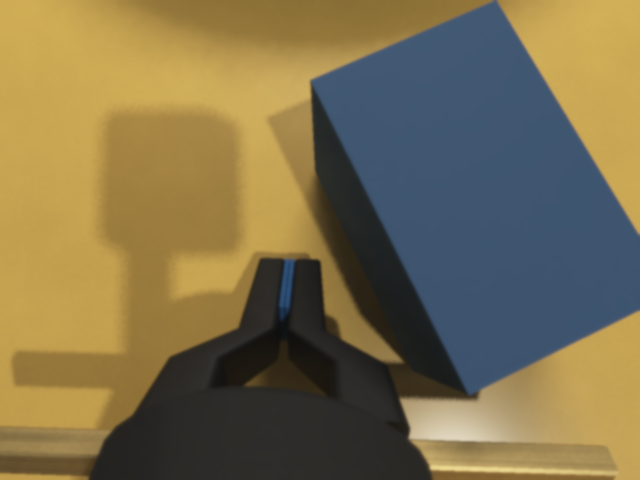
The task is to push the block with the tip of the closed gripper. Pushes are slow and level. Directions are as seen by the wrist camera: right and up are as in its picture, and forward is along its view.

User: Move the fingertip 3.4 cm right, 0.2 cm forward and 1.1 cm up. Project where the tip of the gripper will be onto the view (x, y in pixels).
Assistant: (405, 238)

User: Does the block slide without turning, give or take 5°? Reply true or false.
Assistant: true
